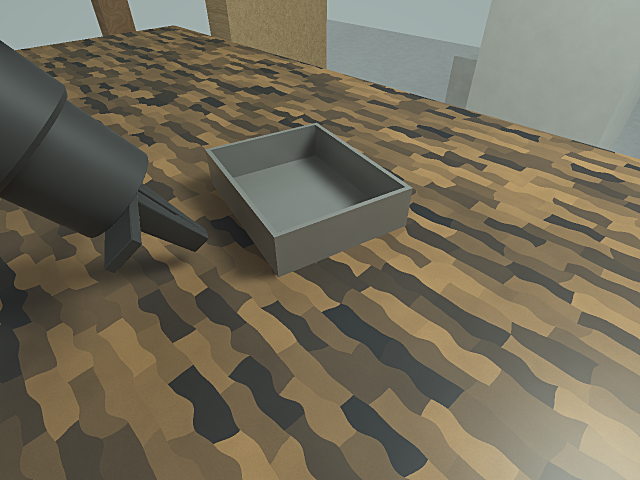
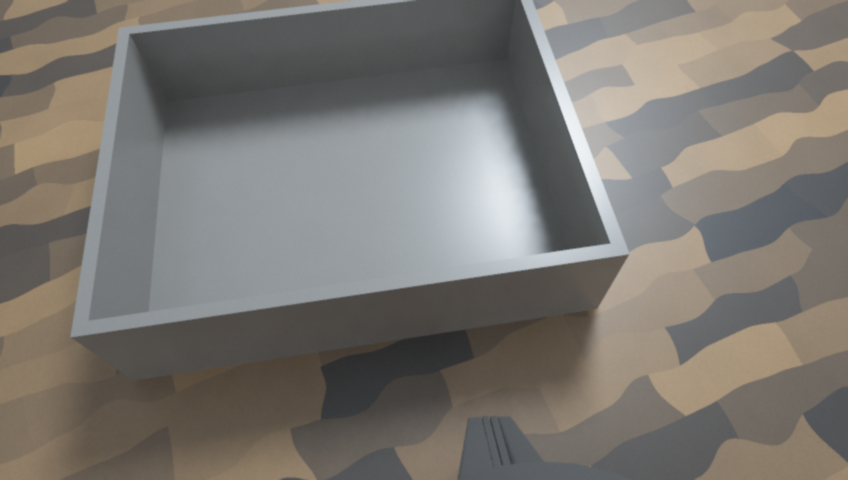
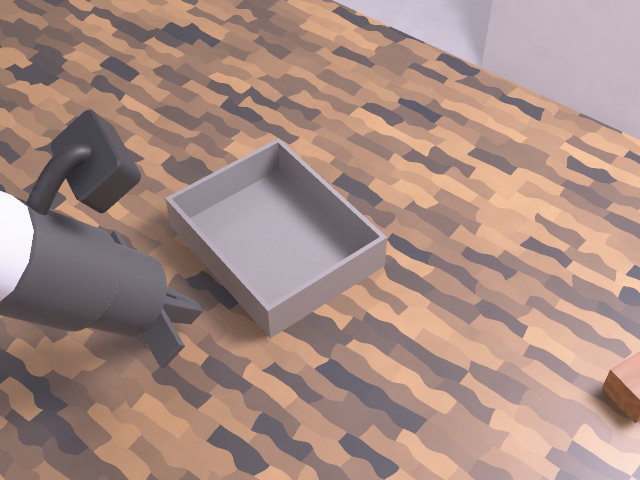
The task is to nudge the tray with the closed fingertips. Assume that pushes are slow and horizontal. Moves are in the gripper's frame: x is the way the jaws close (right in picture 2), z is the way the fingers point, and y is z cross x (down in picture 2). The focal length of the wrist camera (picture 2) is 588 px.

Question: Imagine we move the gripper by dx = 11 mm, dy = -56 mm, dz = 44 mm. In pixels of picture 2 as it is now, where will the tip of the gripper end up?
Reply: (506, 212)

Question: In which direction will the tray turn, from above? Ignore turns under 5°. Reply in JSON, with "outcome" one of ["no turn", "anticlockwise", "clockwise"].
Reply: {"outcome": "anticlockwise"}

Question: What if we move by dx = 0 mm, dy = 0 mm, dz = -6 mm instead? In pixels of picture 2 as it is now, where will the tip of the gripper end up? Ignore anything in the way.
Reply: (492, 452)
